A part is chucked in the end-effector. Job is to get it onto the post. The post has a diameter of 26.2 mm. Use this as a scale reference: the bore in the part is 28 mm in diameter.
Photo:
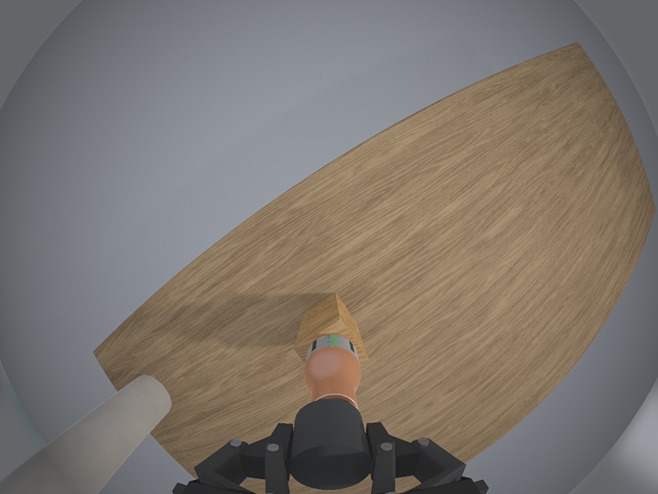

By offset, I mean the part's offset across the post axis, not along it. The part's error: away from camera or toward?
Toward the camera.

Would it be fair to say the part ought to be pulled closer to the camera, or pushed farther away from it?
pushed

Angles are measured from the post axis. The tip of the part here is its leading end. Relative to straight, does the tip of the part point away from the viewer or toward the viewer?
toward

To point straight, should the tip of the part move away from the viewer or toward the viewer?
away

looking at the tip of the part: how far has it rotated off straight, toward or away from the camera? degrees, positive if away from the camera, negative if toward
-2°

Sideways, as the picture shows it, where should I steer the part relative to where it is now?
Further right

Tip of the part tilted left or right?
Left

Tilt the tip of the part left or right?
Right
